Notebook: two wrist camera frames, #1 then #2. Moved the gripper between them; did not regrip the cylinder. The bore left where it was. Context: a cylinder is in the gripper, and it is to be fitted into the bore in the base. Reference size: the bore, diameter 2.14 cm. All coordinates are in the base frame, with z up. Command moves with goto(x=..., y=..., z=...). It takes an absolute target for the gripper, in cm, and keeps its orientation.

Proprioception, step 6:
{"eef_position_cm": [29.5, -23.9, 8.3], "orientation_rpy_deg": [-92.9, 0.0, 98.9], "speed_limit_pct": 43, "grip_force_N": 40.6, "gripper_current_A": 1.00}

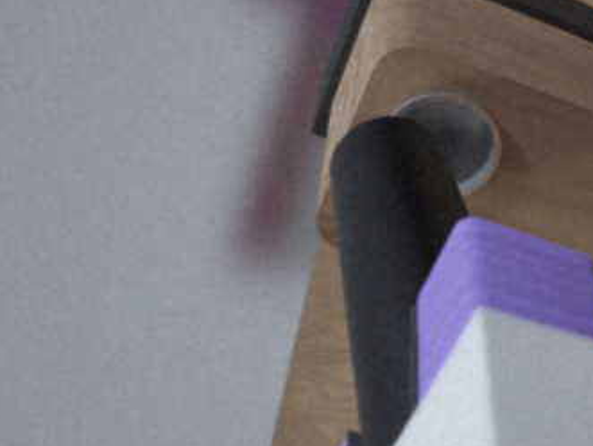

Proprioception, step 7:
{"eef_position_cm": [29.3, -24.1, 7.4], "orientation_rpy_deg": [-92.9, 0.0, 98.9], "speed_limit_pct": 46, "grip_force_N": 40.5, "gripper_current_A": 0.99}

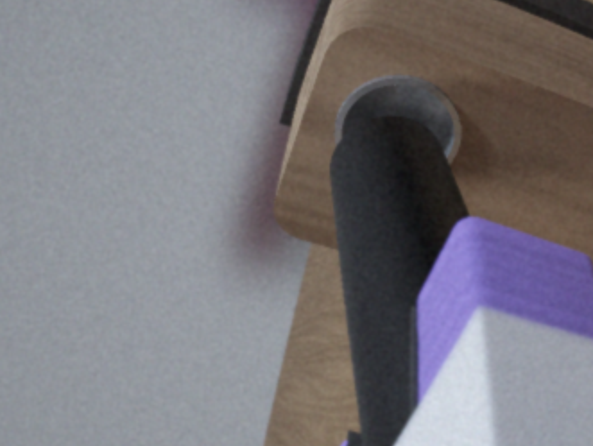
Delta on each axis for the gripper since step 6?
[-0.2, -0.2, -0.9]
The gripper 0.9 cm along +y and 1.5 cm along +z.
goto(x=29.3, y=-23.2, z=8.9)
